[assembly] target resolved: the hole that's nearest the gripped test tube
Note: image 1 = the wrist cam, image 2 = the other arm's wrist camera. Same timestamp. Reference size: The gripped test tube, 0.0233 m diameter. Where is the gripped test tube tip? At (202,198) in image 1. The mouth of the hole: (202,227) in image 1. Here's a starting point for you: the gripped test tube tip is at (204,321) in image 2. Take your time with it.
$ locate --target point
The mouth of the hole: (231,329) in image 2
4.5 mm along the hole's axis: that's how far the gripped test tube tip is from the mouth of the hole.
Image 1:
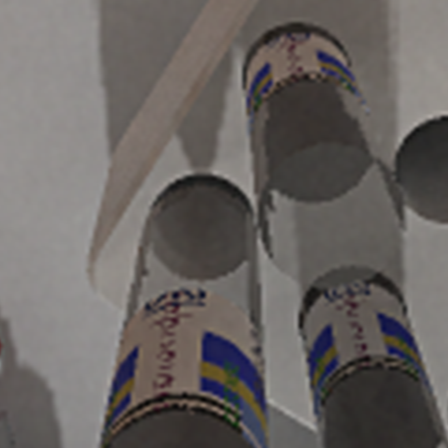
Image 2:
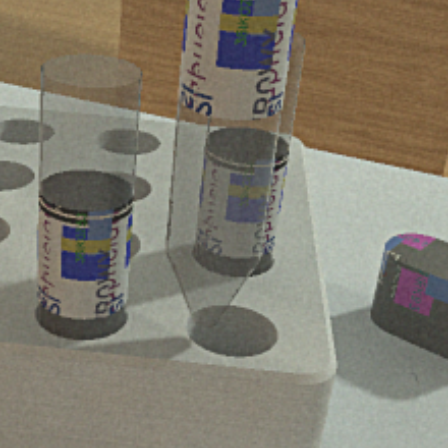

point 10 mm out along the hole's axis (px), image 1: (201,249)
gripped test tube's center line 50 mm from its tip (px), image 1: (193,325)
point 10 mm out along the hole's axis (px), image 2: (236,297)
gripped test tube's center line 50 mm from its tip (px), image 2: (225,142)
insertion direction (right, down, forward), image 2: [-0.07, 0.86, 0.50]
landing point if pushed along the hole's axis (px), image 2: (202,336)
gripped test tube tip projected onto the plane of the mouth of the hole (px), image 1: (203,189)
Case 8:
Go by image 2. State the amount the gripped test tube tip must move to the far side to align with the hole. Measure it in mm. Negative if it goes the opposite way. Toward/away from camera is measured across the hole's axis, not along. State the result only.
4.7
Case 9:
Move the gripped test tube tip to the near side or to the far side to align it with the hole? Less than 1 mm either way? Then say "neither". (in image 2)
far side
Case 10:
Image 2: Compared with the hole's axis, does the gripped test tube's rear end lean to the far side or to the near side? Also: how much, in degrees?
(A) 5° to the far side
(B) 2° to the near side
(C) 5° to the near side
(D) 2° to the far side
B
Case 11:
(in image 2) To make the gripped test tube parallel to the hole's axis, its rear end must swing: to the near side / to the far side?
far side
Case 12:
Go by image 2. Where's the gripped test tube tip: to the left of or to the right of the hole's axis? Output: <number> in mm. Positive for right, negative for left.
-7.2
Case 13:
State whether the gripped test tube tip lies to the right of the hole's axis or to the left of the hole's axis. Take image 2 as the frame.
left
